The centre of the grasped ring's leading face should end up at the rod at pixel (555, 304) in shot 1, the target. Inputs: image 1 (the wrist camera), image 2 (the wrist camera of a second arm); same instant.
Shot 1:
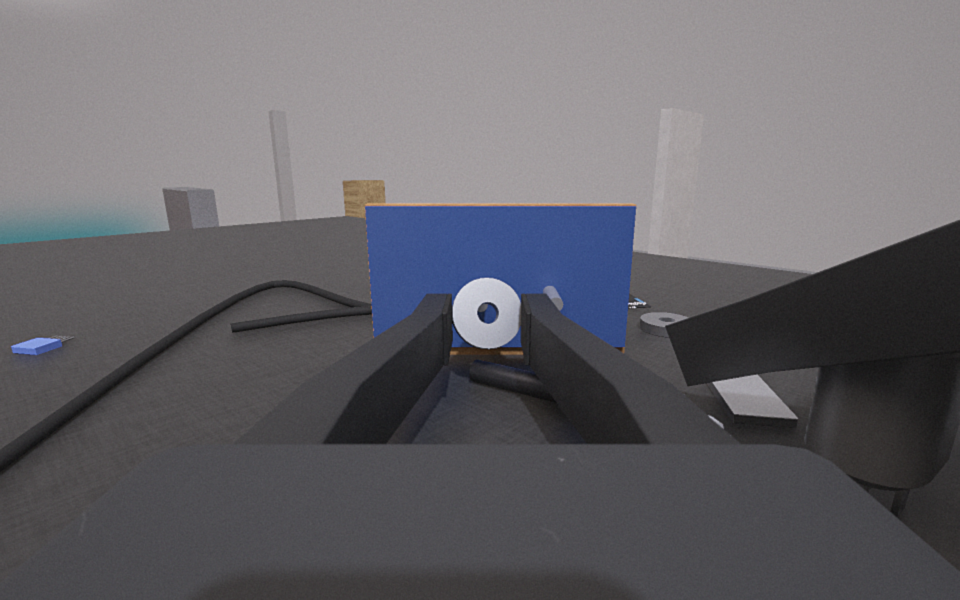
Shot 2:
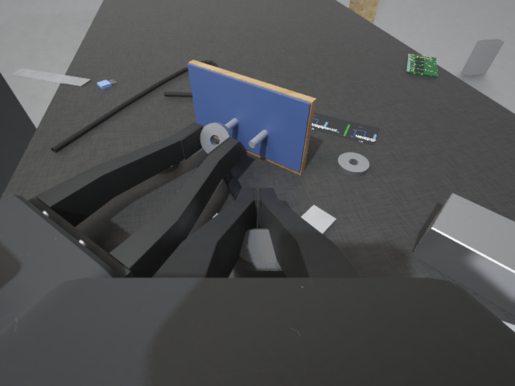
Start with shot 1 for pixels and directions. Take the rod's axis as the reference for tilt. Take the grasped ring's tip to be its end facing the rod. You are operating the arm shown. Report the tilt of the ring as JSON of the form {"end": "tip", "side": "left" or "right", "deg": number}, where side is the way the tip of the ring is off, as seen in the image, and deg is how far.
{"end": "tip", "side": "left", "deg": 16}

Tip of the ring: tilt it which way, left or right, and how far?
16° to the right

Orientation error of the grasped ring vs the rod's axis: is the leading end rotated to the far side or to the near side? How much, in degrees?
Far side, 22 deg
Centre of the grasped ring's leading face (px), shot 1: (485, 314)
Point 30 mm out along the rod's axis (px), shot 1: (567, 328)
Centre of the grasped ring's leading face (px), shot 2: (218, 139)
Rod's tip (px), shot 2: (251, 144)
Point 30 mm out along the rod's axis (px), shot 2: (228, 164)
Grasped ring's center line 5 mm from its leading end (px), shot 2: (215, 140)
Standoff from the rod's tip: 7.5 mm
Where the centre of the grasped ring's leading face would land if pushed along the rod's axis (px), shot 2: (223, 134)
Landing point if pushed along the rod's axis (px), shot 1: (485, 309)

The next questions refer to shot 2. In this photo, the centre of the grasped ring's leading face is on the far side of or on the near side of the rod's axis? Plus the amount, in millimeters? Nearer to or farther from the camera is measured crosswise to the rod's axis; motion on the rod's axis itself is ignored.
Far side, 20.5 mm
